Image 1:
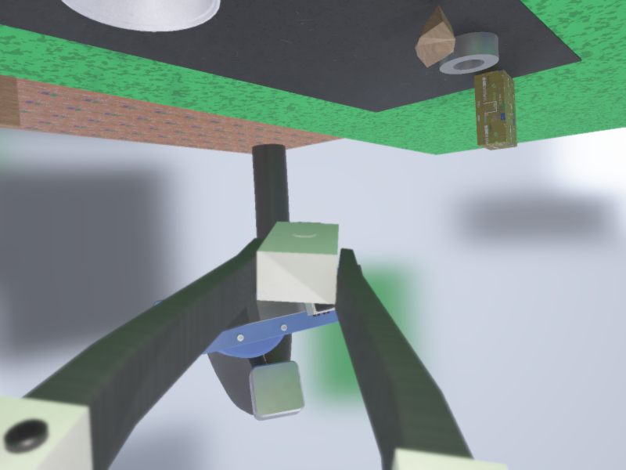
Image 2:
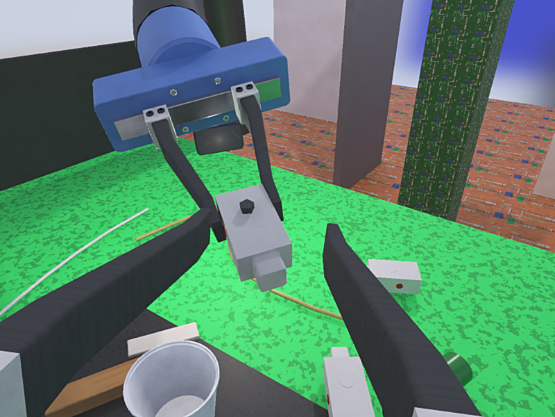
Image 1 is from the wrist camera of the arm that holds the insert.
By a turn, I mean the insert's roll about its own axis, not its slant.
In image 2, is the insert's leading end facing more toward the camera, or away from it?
Toward
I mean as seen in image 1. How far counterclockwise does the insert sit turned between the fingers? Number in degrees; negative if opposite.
4.1
